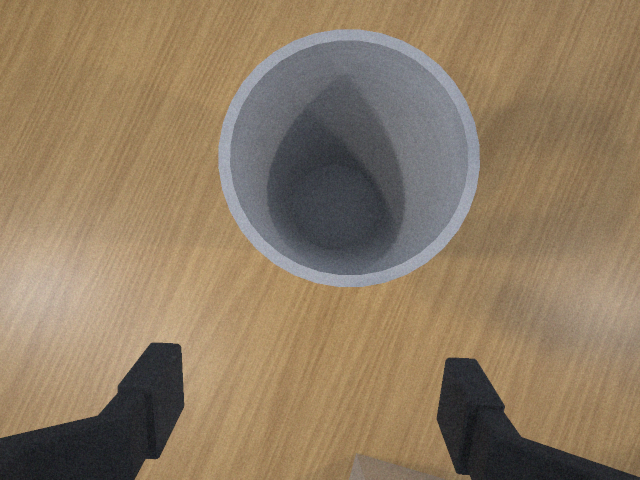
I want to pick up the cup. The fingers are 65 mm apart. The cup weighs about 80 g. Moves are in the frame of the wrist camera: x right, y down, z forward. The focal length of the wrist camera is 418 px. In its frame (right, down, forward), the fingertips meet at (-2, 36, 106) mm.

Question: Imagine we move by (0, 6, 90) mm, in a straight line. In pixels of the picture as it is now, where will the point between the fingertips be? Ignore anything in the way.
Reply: (314, 328)

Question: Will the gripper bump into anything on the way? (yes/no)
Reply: no
